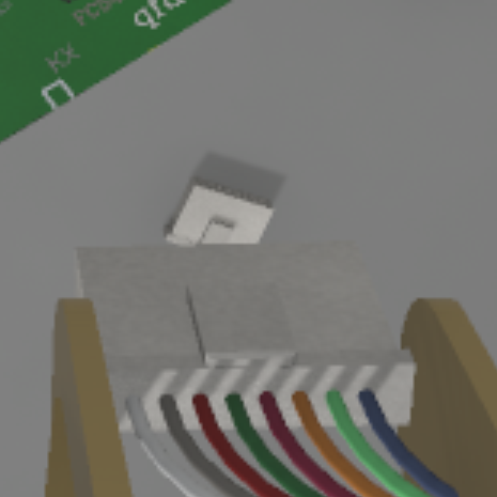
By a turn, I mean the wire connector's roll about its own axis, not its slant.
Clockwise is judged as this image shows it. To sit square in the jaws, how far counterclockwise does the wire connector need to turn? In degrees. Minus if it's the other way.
-1
